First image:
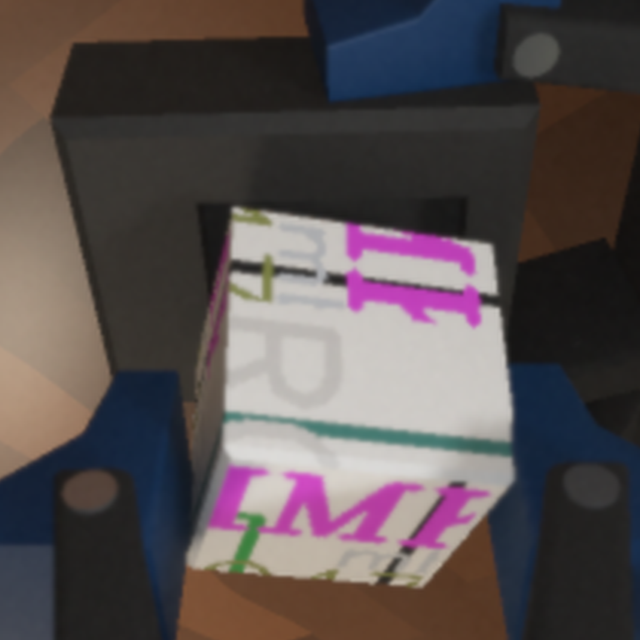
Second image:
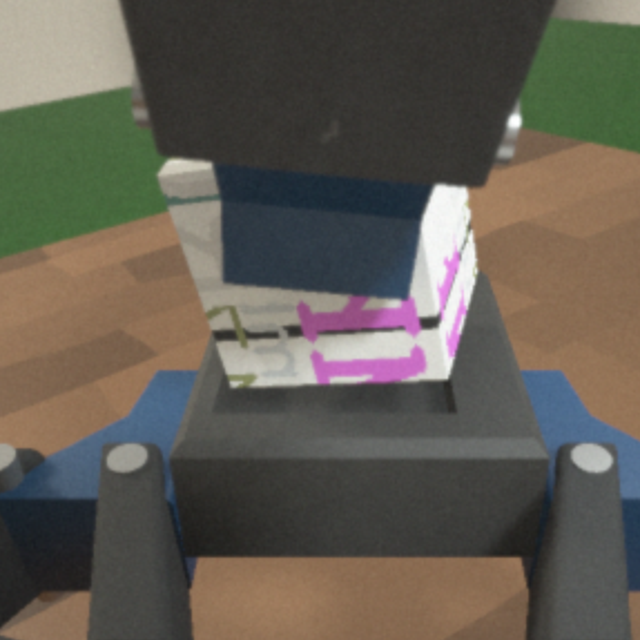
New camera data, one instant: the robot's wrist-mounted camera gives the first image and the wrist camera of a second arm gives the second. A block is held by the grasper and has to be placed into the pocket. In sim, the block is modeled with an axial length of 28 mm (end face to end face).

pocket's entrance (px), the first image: (333, 301)
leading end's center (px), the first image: (333, 298)
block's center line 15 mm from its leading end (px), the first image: (336, 414)
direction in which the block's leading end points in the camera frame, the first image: [0.00, -0.86, 0.52]
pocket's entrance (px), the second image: (337, 352)
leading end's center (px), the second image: (363, 331)
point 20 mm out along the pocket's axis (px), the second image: (334, 207)
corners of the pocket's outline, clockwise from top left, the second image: (242, 304), (436, 304), (457, 413), (211, 413)
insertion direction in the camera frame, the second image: [0.00, 0.84, 0.54]
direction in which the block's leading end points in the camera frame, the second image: [0.20, 0.82, 0.53]
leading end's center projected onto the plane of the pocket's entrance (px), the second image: (363, 352)
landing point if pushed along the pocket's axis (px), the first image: (333, 279)

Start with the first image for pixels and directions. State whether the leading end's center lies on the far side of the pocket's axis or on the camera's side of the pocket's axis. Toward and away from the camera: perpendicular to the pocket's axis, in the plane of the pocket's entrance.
camera's side

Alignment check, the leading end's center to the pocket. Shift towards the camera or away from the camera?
away

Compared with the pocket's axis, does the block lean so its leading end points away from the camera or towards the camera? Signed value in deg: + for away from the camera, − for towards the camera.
-11.7

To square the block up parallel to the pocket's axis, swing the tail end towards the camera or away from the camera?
towards

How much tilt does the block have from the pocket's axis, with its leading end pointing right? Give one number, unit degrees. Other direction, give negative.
-0.2

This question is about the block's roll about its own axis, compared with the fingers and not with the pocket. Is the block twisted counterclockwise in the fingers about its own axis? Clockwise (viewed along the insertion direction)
no

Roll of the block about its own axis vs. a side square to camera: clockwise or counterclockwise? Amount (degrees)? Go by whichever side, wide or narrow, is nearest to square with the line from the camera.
14.5° clockwise

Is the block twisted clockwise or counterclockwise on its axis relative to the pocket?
clockwise

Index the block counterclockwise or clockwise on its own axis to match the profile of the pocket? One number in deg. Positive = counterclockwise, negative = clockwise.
14.4

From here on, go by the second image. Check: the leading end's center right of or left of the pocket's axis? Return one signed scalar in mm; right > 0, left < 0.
3.5

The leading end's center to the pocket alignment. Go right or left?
left
